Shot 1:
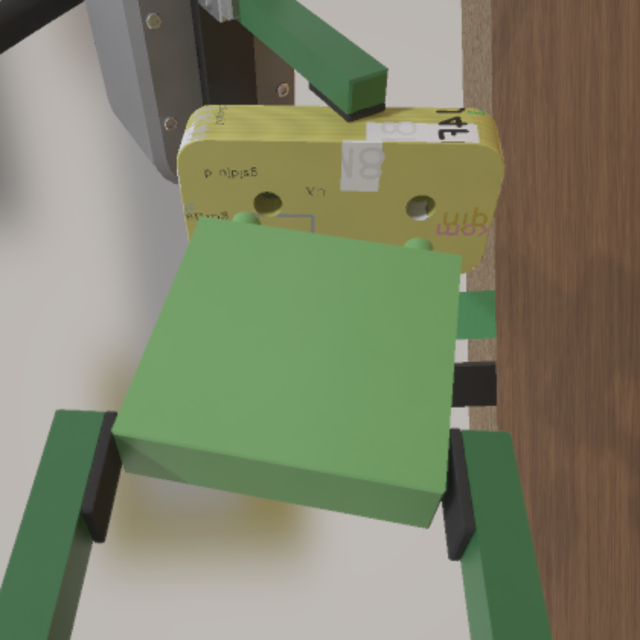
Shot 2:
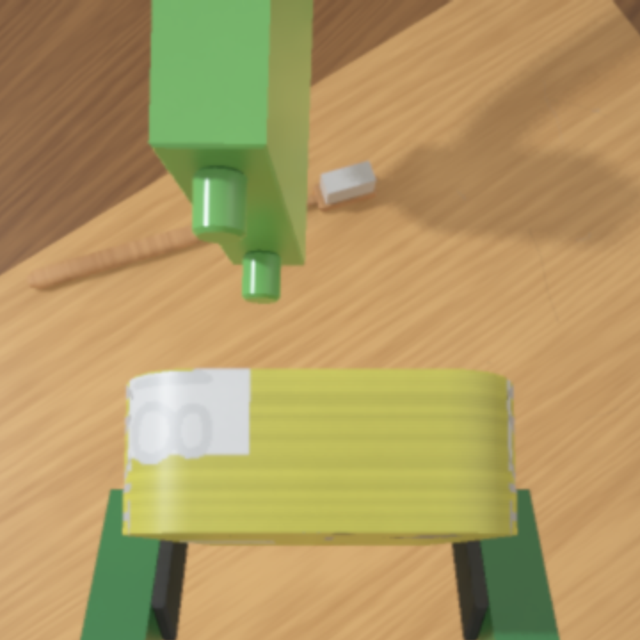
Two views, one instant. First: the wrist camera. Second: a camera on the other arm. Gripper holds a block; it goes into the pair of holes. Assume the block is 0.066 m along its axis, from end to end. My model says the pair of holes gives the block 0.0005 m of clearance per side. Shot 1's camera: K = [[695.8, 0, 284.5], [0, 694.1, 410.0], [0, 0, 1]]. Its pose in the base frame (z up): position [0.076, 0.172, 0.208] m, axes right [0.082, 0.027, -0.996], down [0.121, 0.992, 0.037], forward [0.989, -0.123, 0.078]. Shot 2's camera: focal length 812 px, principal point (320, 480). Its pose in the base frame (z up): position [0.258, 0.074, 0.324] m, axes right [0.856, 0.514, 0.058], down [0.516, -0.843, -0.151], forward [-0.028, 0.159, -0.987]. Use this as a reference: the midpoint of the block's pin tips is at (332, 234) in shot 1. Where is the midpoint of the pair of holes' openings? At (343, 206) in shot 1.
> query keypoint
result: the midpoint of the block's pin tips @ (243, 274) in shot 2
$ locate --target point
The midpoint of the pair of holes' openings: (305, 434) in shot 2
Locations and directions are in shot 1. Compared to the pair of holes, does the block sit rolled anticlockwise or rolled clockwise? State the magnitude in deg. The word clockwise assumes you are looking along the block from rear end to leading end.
3 deg clockwise
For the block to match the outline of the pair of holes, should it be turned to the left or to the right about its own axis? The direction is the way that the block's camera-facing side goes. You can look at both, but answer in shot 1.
left
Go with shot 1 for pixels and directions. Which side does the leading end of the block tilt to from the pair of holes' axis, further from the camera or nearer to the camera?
nearer
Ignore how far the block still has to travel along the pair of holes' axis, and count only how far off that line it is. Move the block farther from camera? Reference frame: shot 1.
Yes
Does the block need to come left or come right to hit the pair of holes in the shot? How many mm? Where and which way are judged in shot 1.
Right, 2.5 mm
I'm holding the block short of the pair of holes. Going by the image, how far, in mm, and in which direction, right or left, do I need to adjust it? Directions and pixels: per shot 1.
2.5 mm, right
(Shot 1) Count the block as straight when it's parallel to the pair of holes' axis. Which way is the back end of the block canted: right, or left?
It's canted left.
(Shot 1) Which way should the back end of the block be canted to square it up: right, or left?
It should be canted right.
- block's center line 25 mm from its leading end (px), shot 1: (313, 312)
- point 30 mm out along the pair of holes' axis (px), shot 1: (340, 284)
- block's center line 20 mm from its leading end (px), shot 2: (247, 139)
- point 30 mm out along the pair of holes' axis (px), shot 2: (305, 240)
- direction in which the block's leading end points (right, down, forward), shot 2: [-0.03, 1.00, 0.02]
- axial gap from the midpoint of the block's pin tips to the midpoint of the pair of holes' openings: 23.7 mm
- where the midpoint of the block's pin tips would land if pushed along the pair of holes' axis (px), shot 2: (241, 431)
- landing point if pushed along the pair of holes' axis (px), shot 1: (335, 174)
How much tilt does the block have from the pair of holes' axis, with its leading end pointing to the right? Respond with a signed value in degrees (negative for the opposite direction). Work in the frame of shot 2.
-1
